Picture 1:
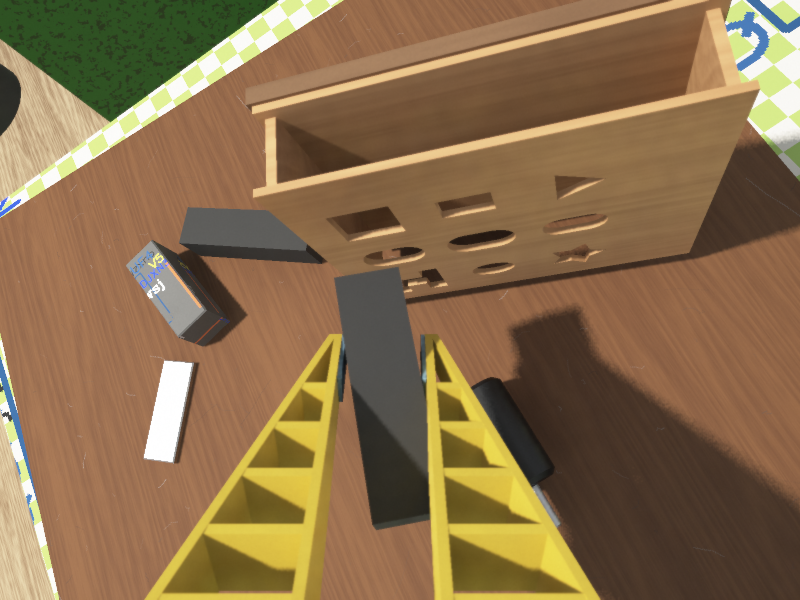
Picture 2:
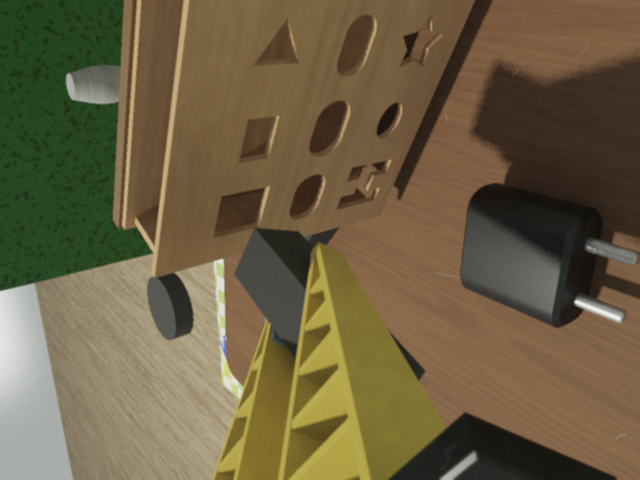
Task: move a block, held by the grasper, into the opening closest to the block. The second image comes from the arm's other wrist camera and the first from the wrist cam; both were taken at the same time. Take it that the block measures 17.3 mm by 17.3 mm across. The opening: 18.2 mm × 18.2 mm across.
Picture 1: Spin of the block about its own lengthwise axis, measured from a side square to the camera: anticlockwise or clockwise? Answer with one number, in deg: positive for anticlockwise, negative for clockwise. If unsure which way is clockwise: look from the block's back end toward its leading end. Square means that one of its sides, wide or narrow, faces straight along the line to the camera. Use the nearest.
-1

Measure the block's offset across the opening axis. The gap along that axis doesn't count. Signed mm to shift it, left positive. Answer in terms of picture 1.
-0.7 mm

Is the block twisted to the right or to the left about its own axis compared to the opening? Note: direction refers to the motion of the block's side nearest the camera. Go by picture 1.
Right

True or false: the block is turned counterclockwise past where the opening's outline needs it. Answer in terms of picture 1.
False

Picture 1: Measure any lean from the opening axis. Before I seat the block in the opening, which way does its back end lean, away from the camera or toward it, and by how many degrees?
Toward the camera, by 6 degrees.

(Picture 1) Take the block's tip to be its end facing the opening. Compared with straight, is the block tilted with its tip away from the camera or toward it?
It's tilted with its tip away from the camera.

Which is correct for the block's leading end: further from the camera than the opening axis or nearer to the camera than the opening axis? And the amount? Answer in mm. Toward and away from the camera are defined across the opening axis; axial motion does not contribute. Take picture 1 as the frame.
Nearer, 1.6 mm

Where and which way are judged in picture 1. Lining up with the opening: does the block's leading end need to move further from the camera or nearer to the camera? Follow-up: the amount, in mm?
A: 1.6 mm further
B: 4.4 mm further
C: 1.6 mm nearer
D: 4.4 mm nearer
A
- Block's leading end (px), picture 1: [368, 285]
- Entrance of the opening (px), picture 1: [366, 224]
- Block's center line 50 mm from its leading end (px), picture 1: [400, 467]
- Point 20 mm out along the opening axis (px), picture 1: [371, 290]
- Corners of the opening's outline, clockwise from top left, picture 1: [325, 218], [387, 206], [405, 230], [348, 241]
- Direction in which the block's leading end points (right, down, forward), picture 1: [-0.18, -0.90, 0.40]
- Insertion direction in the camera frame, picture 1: [-0.08, -0.95, 0.30]
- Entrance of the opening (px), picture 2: [241, 212]
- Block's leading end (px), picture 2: [266, 252]
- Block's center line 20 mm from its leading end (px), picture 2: [298, 291]
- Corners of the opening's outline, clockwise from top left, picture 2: [221, 196], [269, 186], [258, 227], [212, 238]
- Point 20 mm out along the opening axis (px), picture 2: [272, 252]
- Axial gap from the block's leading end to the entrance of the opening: 19.1 mm
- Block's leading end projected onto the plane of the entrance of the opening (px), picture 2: [236, 214]
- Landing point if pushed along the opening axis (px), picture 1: [364, 222]
